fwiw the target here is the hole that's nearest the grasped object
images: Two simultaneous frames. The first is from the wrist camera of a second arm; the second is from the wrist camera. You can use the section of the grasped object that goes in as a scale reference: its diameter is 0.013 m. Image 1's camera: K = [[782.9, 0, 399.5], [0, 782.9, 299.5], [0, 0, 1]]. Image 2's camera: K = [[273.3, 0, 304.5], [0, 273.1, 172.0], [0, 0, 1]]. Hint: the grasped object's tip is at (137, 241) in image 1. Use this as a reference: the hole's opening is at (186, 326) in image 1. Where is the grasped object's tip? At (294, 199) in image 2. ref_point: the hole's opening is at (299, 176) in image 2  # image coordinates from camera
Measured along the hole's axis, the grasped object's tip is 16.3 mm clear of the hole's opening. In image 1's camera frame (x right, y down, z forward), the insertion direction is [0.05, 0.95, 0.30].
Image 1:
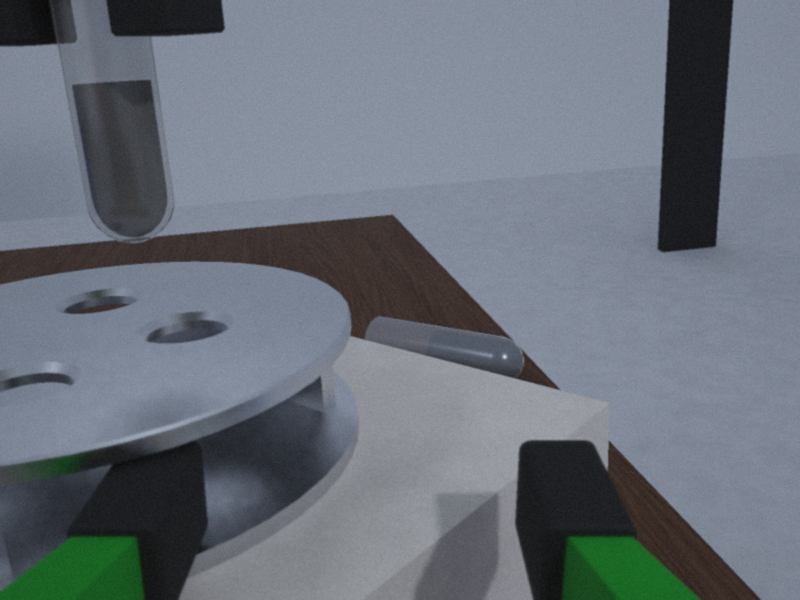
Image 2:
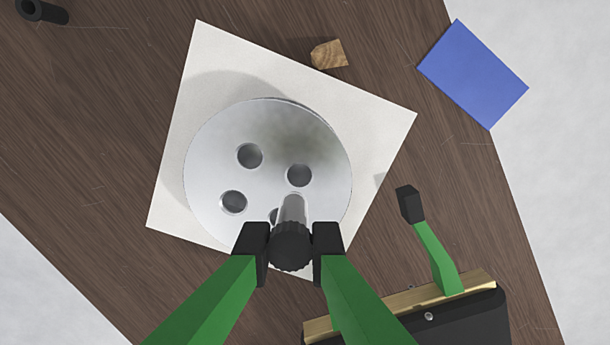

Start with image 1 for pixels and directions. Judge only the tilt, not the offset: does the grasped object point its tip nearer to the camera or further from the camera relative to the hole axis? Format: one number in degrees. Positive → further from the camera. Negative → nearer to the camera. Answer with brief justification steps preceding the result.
If it were straight, the grasped object would be seen about 78° from end-on
It's seen about 78° from end-on
Its tail end leans 78 - 78 = 0°
=> 0
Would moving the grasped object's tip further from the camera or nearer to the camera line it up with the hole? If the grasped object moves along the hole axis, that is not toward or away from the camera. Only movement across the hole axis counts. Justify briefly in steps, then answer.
Image 1: tip at (137, 241), hole at (186, 326)
Image 2: tip at (294, 199), hole at (299, 176)
Let g be the gap along the axis, d the offset away from image 1's camera, and s the offset to the right in image 1
s ≈ -5.5 mm
In image 1 it looks 14.3 mm out along the axis: 0.95 g + 0.31 d + 0.01 s = 14.3
In image 2 it looks 11.3 mm out along the axis: 0.32 g - 0.72 d - 0.61 s = 11.3
Solving: g = 16.3 mm, d = -3.8 mm
=> further
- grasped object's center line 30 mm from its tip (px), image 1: (104, 38)
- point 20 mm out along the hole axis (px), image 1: (169, 209)
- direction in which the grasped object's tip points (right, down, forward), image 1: [0.05, 0.95, 0.30]
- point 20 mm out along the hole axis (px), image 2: (298, 190)
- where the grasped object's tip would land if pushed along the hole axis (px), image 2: (295, 187)
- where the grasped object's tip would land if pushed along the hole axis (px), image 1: (153, 338)
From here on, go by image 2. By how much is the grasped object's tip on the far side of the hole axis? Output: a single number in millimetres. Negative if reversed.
6.4
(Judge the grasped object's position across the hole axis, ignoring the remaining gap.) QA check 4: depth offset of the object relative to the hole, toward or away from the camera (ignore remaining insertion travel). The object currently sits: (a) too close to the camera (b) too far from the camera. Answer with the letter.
b
